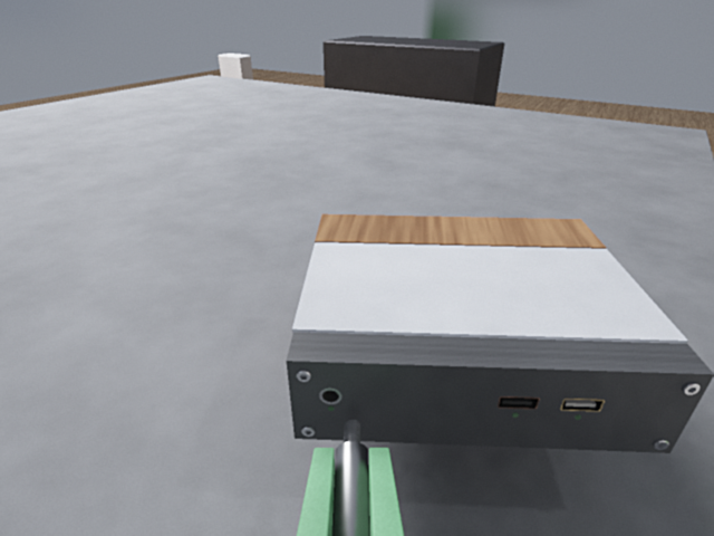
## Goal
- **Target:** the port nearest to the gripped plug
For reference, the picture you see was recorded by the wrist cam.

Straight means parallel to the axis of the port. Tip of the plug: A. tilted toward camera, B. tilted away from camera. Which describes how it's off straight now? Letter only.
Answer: A
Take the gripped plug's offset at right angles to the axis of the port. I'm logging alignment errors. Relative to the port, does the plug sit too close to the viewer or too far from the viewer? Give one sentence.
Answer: It sits too far from the viewer.
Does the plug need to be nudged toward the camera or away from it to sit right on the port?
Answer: Toward it
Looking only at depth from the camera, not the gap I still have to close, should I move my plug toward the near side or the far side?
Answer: Toward the near side.
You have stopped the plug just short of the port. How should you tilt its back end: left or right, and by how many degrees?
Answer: Left, 3°
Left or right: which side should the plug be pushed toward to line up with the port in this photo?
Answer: left
